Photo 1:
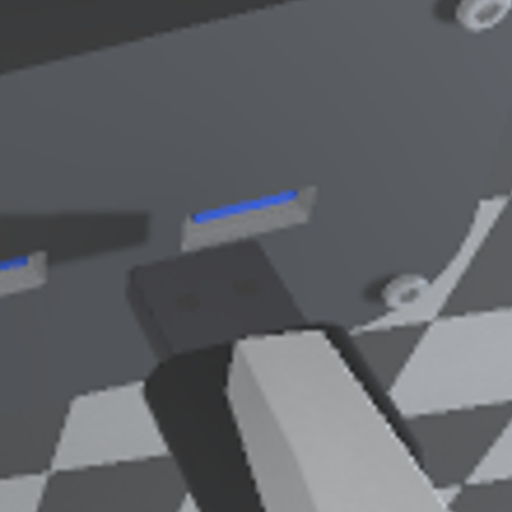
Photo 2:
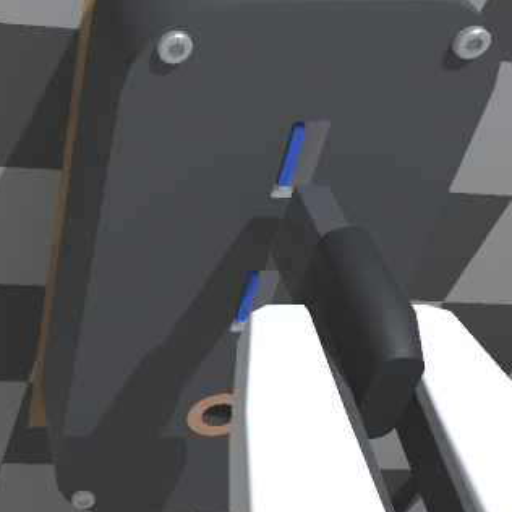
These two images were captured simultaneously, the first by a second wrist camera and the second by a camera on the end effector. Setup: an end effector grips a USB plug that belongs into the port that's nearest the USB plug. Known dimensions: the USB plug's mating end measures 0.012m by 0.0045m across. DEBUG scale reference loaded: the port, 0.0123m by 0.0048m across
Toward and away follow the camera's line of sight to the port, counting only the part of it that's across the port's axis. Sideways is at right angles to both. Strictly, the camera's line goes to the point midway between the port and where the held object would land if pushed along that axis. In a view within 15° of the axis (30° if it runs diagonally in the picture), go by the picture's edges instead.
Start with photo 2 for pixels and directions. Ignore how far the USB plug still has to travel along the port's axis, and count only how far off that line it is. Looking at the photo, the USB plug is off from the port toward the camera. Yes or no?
No
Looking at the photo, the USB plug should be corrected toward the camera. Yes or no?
Yes
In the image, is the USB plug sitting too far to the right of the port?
No
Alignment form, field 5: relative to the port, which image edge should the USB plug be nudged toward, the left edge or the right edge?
Right edge
